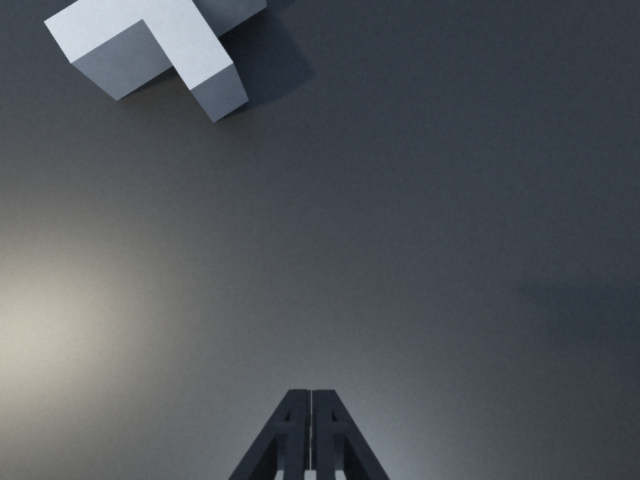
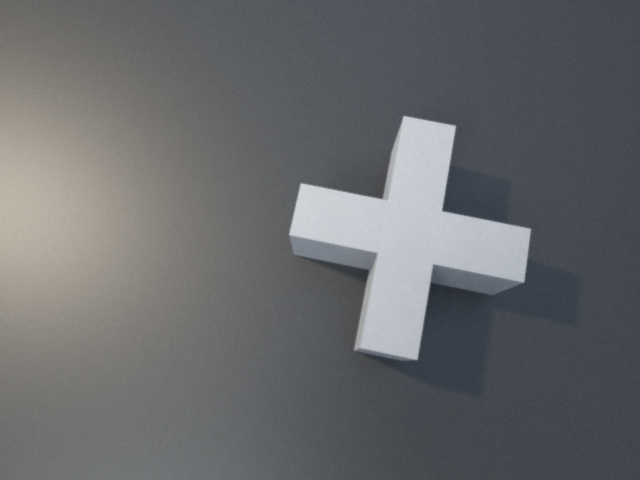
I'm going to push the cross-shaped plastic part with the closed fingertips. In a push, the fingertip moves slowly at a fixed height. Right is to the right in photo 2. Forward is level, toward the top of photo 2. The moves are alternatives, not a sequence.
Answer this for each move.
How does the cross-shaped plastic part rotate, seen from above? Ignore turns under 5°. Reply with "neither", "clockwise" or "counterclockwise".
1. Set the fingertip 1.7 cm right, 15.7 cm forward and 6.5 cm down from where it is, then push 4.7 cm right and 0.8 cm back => clockwise
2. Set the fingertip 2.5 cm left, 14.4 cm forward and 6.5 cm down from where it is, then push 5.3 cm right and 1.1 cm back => neither
